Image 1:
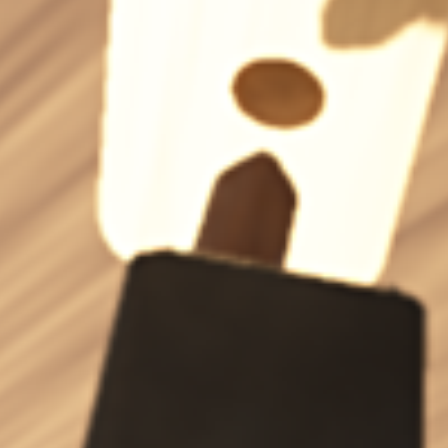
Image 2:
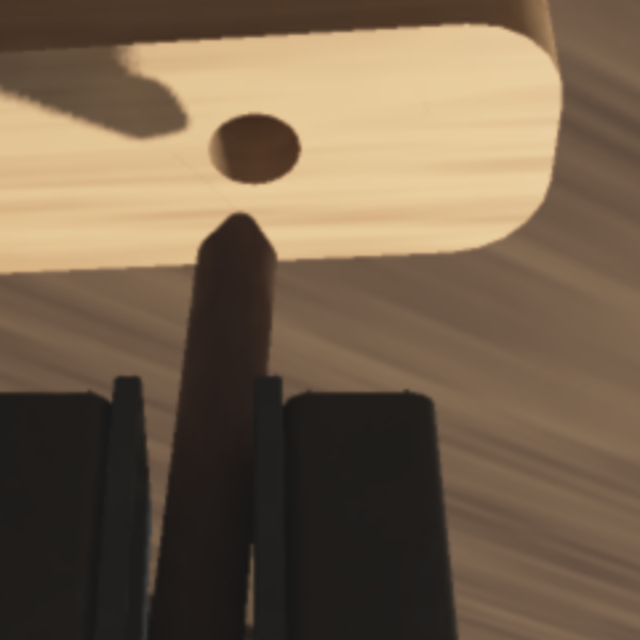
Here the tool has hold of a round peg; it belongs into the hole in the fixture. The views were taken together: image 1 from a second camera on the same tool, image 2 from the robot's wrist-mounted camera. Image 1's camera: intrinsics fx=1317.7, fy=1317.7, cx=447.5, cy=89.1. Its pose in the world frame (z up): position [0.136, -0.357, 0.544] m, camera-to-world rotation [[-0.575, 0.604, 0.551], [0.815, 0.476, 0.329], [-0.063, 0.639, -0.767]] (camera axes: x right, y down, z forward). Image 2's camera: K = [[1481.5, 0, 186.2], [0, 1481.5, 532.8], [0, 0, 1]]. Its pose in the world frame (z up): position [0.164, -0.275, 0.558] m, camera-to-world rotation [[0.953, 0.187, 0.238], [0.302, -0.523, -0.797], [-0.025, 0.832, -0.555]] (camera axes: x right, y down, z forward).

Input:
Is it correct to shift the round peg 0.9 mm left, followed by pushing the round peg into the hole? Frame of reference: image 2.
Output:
No. That move goes the wrong way. Tilt the round peg's back end 4.2 degrees right, pivoting on its tip. Shift the round peg 0.9 mm right. Then slide it straight in.
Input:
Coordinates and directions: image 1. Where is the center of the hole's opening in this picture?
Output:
(278, 94)
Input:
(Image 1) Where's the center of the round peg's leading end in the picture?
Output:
(264, 161)
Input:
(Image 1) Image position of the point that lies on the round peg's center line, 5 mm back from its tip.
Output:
(248, 219)
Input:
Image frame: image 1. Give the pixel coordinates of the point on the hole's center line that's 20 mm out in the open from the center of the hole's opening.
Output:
(213, 353)
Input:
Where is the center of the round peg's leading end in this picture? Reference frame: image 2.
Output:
(240, 223)
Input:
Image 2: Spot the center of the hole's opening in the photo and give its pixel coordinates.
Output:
(254, 150)
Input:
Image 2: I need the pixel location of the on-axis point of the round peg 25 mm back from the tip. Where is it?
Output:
(204, 556)
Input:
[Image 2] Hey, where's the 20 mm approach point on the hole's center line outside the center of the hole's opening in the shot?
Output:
(254, 386)
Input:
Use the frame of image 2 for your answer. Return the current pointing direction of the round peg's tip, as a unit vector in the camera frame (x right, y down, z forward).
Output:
[0.10, -0.83, 0.54]
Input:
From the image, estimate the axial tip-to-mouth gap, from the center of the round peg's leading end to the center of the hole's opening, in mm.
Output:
6.9 mm
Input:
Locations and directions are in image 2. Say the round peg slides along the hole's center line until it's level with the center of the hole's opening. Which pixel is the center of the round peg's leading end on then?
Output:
(241, 148)
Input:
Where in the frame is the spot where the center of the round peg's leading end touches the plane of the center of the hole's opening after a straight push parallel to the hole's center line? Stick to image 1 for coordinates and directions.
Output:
(283, 84)
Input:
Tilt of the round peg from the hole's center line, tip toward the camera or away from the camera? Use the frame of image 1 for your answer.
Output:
Away
